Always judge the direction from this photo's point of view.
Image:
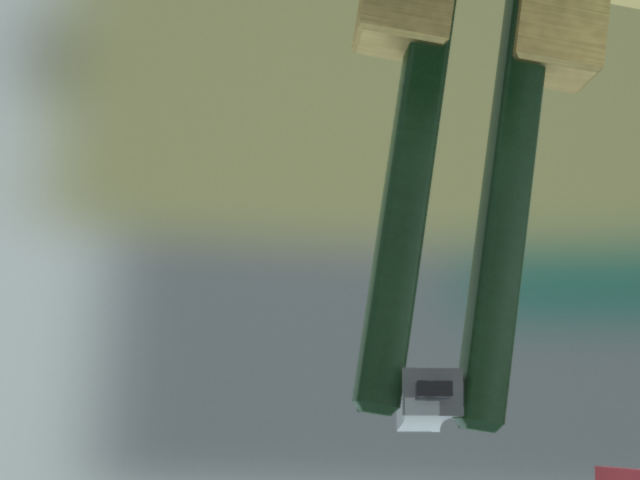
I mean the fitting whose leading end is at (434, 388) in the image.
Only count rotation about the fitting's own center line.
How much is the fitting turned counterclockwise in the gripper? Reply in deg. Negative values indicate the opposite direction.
8
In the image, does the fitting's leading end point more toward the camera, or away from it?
Toward
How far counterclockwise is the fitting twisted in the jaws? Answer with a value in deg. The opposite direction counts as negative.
8
